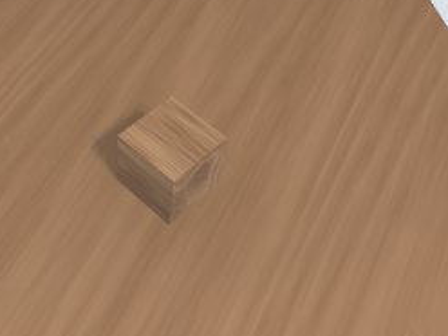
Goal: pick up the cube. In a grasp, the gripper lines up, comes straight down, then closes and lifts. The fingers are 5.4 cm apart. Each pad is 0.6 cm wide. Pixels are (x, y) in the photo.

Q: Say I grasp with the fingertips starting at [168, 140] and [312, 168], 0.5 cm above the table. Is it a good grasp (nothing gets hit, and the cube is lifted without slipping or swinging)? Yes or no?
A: No
